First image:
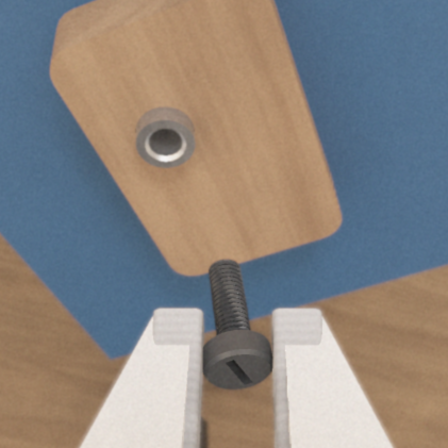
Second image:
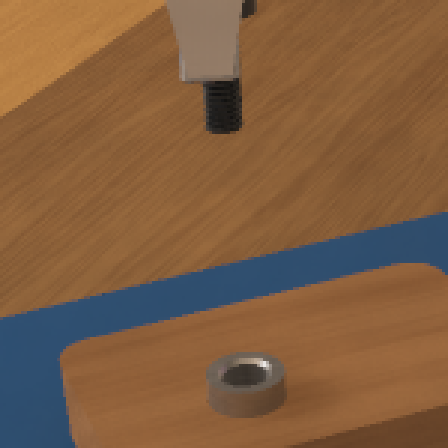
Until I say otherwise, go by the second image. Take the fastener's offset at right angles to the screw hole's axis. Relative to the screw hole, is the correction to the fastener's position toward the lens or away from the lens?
Toward the lens
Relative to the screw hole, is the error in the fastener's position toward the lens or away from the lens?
Away from the lens
